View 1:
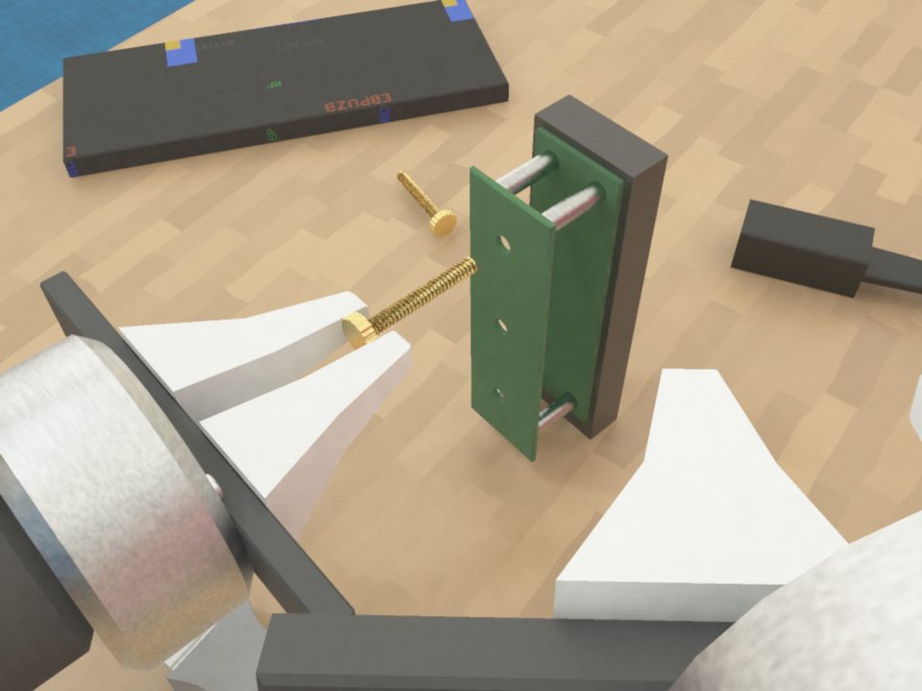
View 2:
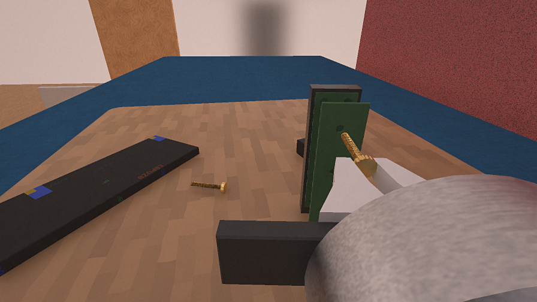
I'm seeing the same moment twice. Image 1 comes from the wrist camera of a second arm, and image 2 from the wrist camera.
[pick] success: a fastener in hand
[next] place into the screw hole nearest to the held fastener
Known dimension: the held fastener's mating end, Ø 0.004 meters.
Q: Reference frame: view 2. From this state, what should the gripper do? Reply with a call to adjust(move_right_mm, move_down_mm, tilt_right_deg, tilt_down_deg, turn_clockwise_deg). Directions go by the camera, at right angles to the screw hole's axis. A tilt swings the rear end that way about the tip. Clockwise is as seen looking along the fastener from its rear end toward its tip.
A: adjust(0.0, 0.0, 0, 0, 0)
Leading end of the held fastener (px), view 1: (471, 264)
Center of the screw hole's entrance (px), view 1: (503, 244)
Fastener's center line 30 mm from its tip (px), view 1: (363, 333)
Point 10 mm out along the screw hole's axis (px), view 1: (469, 265)
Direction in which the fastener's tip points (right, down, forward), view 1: [0.75, -0.51, 0.42]
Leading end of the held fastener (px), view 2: (344, 135)
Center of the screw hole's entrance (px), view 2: (340, 128)
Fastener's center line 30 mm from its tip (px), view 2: (363, 166)
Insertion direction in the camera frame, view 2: [0.02, -0.47, 0.88]
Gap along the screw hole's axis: 9 mm
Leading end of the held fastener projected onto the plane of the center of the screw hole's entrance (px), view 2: (340, 128)
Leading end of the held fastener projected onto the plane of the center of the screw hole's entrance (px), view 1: (503, 244)
